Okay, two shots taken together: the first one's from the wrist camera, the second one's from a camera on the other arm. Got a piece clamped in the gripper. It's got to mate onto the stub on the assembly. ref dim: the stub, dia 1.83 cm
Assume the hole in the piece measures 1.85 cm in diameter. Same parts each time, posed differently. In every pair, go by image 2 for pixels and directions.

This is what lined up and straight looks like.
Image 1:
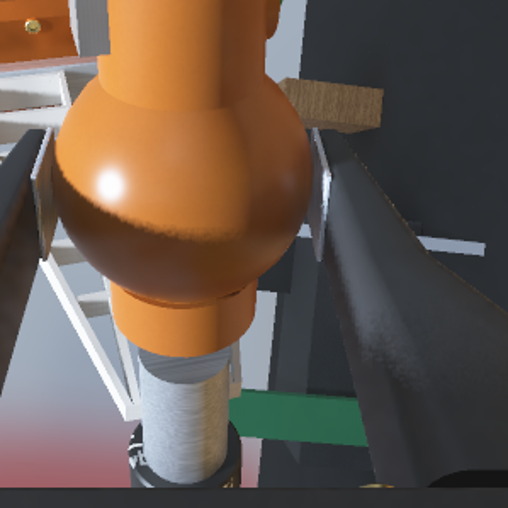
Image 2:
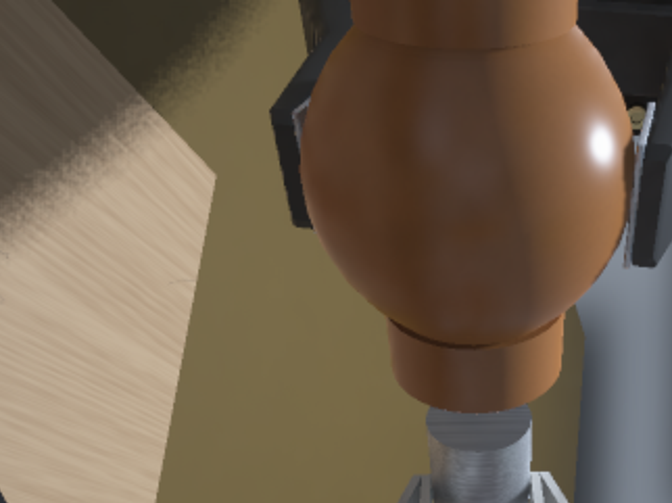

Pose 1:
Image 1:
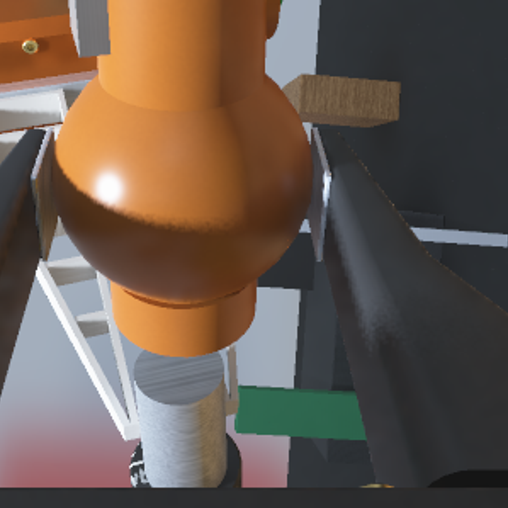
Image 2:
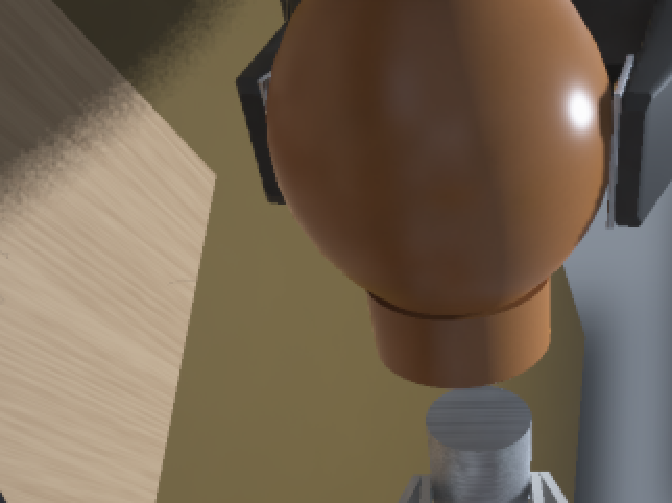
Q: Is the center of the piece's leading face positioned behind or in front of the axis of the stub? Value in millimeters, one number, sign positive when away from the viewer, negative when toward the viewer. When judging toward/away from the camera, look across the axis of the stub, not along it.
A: 0
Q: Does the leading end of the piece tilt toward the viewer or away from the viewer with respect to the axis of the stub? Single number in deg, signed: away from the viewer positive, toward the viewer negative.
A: -1

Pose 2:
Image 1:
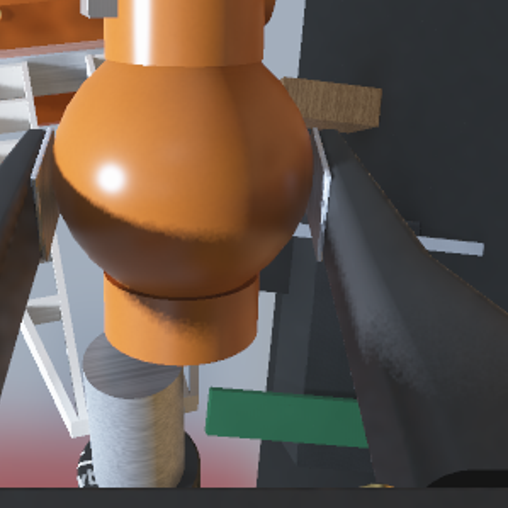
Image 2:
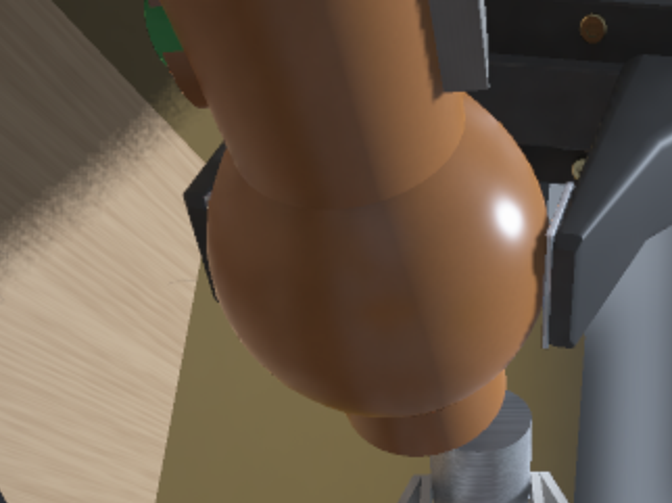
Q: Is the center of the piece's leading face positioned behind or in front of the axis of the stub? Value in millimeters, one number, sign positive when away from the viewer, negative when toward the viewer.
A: 1
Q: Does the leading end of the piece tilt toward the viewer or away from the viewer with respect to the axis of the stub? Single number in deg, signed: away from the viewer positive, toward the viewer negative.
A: 16

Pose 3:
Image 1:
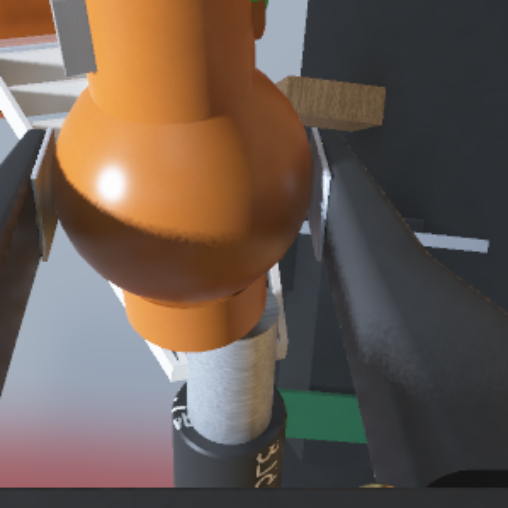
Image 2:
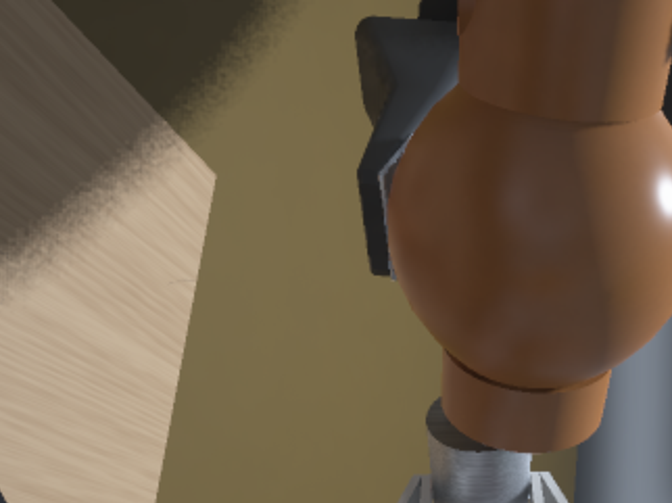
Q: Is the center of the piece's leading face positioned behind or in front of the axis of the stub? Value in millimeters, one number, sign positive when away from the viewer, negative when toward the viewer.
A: -1
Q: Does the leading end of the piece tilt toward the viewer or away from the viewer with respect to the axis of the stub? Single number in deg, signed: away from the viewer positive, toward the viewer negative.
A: -3

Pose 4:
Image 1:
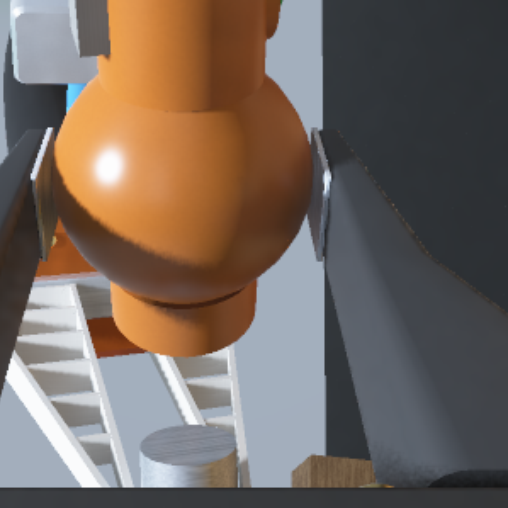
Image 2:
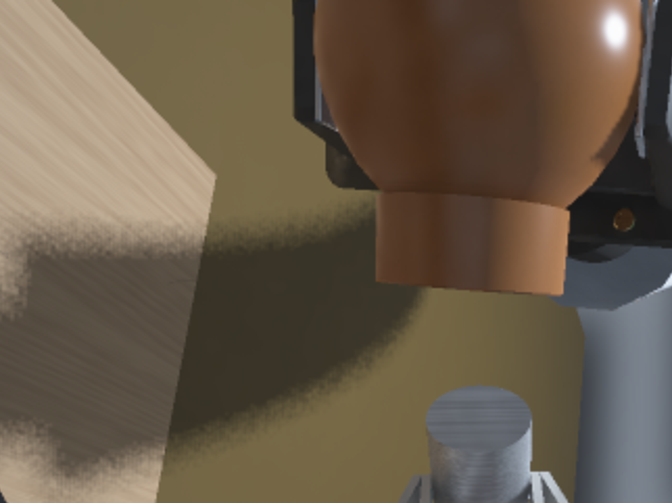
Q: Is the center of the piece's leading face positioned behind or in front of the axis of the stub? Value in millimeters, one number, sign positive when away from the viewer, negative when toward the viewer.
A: -2
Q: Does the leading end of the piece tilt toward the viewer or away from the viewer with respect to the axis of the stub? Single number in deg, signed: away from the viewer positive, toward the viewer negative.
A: -28

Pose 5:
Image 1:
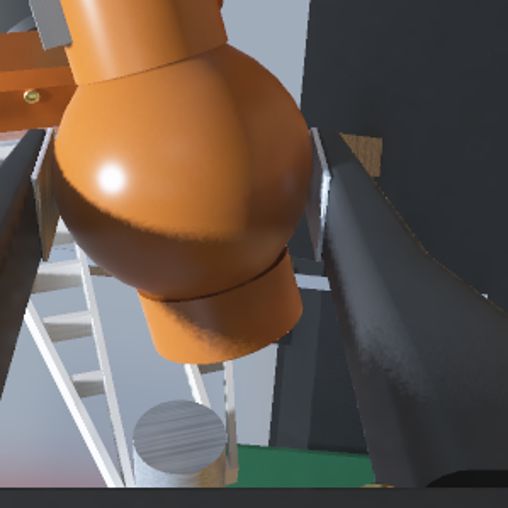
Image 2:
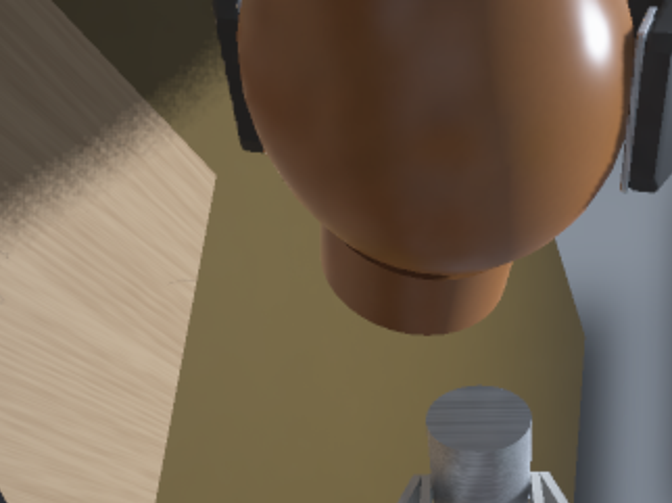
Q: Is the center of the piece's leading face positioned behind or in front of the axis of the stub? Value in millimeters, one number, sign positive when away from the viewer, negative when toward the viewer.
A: 3
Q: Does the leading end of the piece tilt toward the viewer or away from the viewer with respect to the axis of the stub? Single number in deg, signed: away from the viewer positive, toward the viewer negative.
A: 19
